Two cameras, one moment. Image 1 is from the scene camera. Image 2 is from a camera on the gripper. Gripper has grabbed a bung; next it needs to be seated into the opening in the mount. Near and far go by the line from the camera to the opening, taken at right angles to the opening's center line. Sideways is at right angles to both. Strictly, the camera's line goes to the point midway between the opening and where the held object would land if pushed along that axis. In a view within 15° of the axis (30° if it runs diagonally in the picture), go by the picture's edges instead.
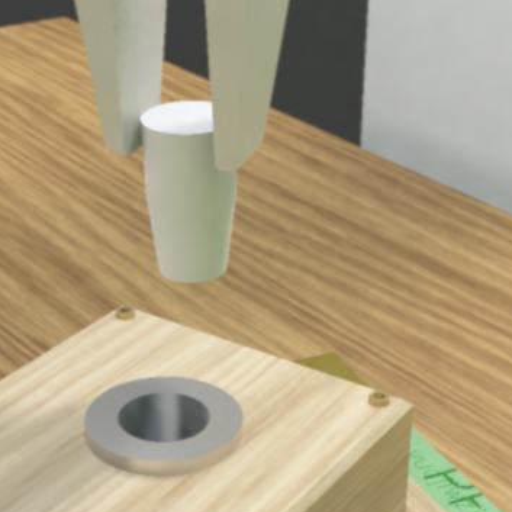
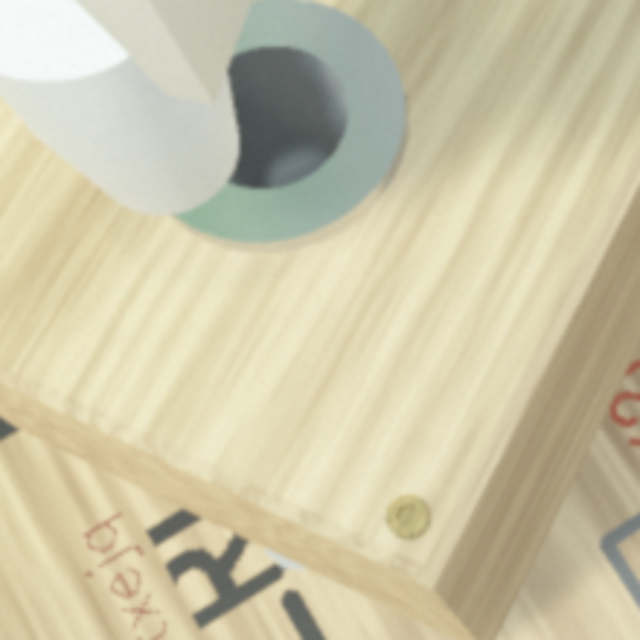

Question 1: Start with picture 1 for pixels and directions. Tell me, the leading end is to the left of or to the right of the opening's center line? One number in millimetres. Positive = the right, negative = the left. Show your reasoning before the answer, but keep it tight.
Leading end at (193, 267), opening at (164, 416)
Gap along the axis ≈ 25.7 mm
Pushed straight in, it lands at (191, 377)
Its miss has a component of 26.9 px to the right
Scale that way ≈ 4.83 px/mm
Offset = 26.9 / 4.83 = 5.6 mm
So: 5.6
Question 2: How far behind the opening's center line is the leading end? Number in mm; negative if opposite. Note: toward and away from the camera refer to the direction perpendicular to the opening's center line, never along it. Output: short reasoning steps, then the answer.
Picture 1: leading end at (193, 267), opening at (164, 416)
Picture 2: leading end at (166, 150), opening at (268, 116)
Let g be the gap along the axis, d the offset away from picture 1's camera, and s the offset to the right in picture 1
s ≈ 5.6 mm
In picture 1 it looks 29.9 mm out along the axis: 0.85 g + 0.53 d - 0.01 s = 29.9
In picture 2 it looks 1.3 mm out along the axis: 0.49 g - 0.83 d + 0.28 s = 1.3
Solving: g = 25.6 mm, d = 15.4 mm
So: 15.4
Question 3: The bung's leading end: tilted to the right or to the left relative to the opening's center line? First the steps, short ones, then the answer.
Leading end at (193, 267)
30 mm back along its center line: (189, 132)
If it were straight, that would be at (195, 132)
The difference has a component of 5.4 px to the left
At about 5.0 px/mm, that's 5.4 / 5.0 = 1.1 mm
Its tail end leans asin(1.1 / 30) = 2° that way, so its leading end points to the right
So: Right
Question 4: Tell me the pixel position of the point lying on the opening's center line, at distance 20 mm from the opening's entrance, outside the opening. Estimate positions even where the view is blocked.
(164, 328)
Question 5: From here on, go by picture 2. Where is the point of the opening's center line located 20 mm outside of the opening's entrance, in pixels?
(224, 32)
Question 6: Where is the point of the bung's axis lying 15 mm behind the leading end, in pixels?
(124, 78)
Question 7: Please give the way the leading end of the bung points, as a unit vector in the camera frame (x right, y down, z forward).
[-0.05, 0.36, 0.93]
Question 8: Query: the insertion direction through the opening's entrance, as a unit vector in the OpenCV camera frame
[-0.01, 0.35, 0.94]
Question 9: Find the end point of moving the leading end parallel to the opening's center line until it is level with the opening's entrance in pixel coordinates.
(232, 244)
